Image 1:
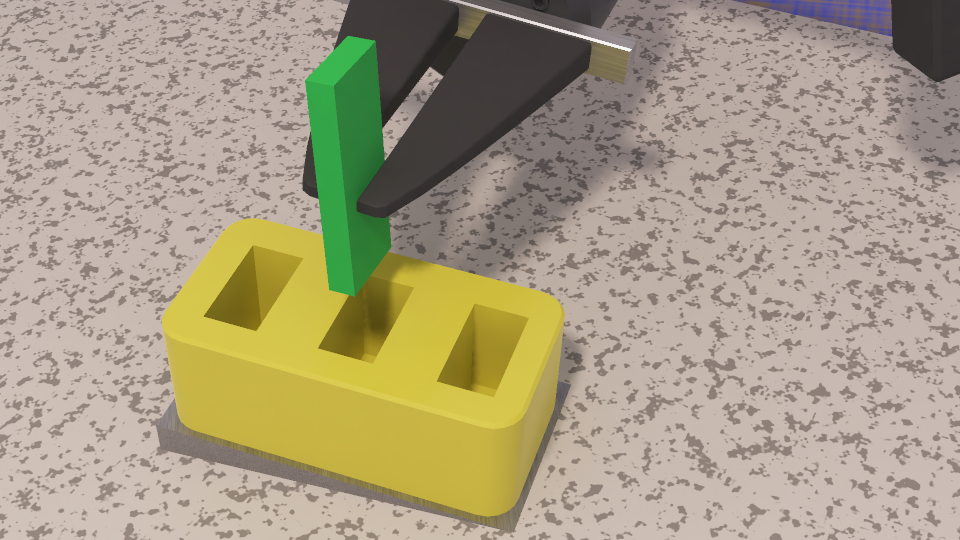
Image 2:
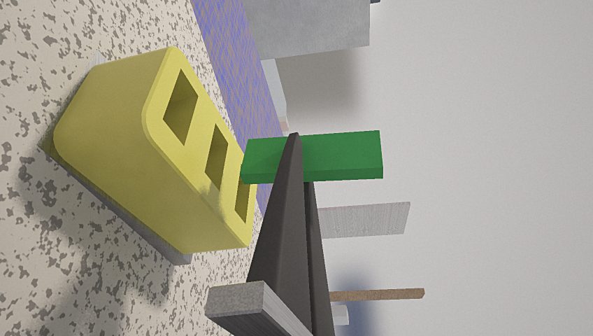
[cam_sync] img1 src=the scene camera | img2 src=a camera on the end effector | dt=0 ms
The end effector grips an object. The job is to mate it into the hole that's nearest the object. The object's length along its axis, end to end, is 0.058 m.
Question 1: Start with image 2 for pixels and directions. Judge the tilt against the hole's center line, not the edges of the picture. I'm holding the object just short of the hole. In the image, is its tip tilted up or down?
Up
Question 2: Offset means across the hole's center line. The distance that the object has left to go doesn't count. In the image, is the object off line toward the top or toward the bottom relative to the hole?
Toward the bottom
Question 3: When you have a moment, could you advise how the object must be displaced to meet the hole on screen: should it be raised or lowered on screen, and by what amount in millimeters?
Raised, 4 mm
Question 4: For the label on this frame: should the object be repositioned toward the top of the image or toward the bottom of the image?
Top
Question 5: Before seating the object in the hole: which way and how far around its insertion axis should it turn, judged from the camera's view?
counterclockwise 3.3°
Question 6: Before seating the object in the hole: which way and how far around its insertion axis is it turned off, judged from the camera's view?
clockwise 3.3°
